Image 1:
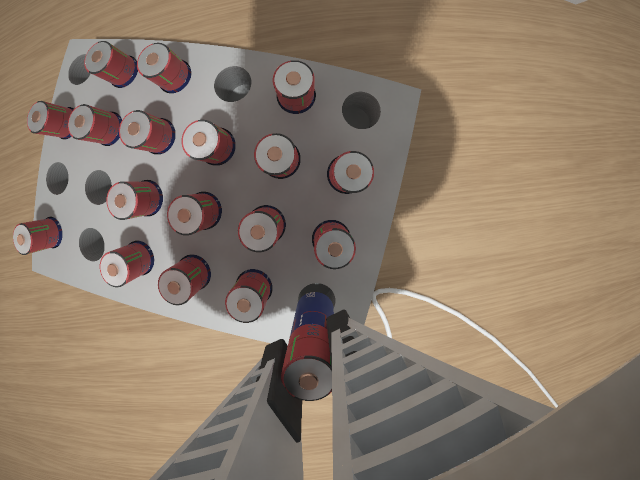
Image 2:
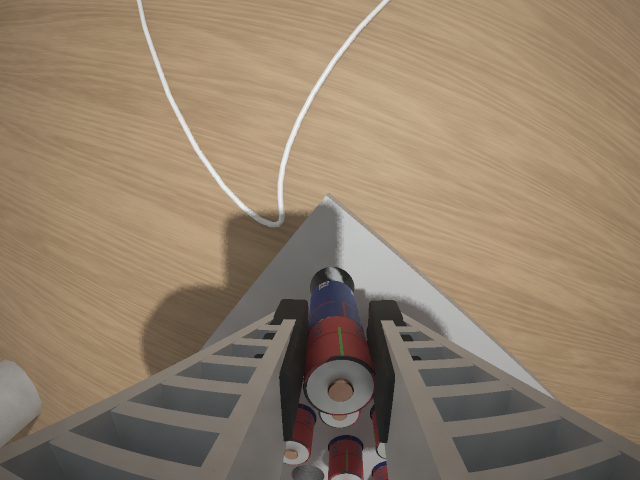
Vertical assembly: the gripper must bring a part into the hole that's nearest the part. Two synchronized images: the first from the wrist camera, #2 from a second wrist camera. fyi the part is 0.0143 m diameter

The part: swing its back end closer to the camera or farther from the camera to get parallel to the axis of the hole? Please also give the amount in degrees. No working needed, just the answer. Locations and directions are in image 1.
Closer, 1°
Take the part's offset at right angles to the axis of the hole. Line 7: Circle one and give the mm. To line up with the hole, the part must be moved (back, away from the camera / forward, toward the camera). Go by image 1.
Back, away from the camera, 0.6 mm
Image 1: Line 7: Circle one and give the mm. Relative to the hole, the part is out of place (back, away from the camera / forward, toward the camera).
Forward, toward the camera, 0.6 mm
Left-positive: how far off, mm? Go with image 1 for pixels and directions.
0.7 mm
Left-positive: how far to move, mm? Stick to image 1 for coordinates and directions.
-0.7 mm
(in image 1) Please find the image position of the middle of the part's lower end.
[315, 309]
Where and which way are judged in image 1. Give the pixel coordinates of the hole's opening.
[316, 301]
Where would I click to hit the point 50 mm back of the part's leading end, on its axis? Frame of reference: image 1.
[308, 380]
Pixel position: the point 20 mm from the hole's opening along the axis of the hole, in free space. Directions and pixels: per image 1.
[317, 318]
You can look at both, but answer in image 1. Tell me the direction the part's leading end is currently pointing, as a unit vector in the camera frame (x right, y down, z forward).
[0.02, -0.18, 0.98]
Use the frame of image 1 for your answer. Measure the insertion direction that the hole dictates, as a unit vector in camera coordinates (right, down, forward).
[-0.02, -0.15, 0.99]
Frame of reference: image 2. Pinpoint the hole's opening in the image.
[332, 288]
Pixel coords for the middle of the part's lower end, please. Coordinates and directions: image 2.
[332, 301]
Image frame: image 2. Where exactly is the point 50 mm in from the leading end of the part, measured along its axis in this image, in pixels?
[340, 388]
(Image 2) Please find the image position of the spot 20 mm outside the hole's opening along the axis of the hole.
[330, 308]
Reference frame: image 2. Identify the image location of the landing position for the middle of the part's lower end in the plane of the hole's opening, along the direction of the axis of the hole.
[333, 290]
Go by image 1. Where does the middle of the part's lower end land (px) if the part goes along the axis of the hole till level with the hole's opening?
[314, 299]
